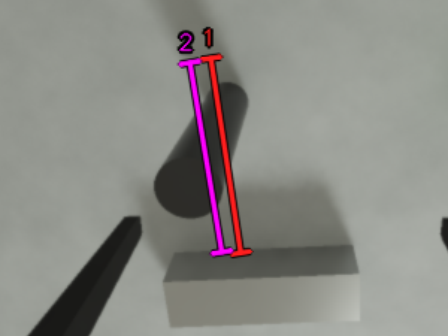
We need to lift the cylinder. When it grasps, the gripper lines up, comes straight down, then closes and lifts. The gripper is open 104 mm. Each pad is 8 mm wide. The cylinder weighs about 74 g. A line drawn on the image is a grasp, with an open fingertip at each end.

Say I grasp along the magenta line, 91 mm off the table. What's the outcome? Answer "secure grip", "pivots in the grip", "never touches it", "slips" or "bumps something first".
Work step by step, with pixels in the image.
Open fingertips: [189, 62] and [221, 252]
Way in: clear.
The fingers overlap it by 24 mm from their tips.
Width at the pads: 30 mm
Once gripped, the pads press on it head-on.
Weight: about 74 g
Center of mass: [212, 135], 4 mm horizontally from the middle of where it's gripped
The pads can hold that.
Answer: secure grip
